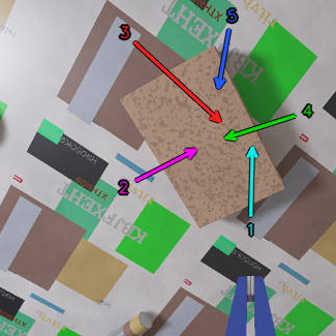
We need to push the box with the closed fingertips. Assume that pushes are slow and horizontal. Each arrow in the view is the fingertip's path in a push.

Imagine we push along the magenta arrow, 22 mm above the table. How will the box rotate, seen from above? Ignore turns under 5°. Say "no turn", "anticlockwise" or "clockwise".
no turn
